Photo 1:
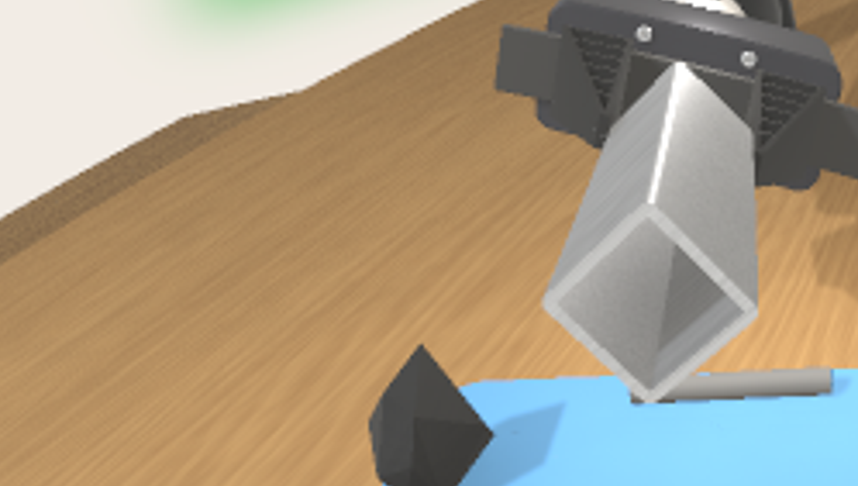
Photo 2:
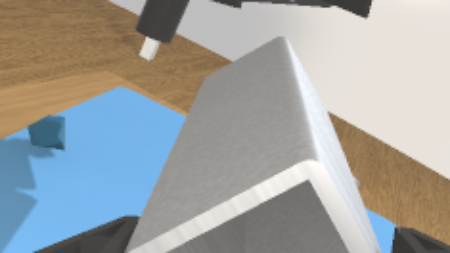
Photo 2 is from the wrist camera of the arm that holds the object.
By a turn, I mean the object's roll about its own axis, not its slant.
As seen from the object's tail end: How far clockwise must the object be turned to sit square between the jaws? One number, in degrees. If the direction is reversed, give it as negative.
32
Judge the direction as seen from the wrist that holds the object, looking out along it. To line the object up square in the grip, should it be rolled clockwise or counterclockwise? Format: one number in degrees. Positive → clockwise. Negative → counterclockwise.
32
